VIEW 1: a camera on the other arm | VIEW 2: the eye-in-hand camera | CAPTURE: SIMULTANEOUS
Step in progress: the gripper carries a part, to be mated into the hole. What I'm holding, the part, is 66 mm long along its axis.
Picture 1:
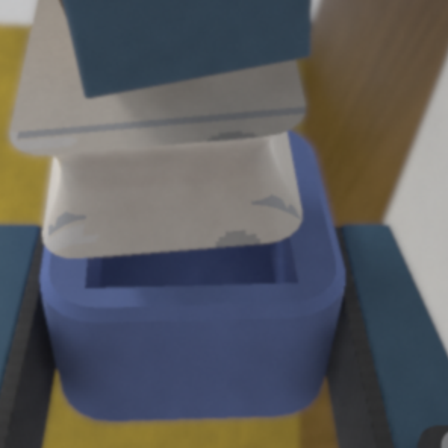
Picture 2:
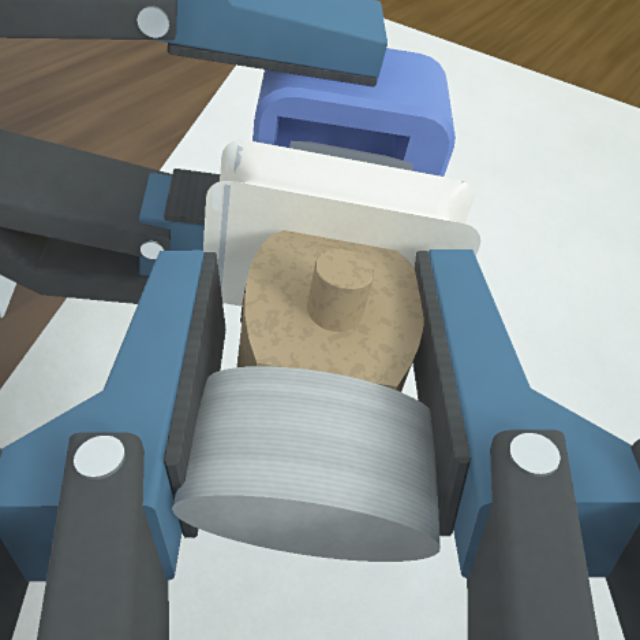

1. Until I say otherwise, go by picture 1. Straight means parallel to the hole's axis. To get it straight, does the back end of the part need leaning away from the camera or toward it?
Away from the camera

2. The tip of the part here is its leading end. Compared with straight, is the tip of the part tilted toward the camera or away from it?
The tip is tilted 3° away from the camera.

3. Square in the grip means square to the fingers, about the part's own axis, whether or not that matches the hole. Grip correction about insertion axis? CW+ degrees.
-9°

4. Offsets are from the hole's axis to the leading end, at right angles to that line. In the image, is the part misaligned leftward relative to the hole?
Yes

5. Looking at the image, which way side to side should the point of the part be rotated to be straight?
Left

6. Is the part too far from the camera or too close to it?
Too far from the camera, by 2 mm.

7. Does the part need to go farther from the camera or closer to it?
Closer to the camera, by 2 mm.

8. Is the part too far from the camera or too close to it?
Too far from the camera, by 2 mm.
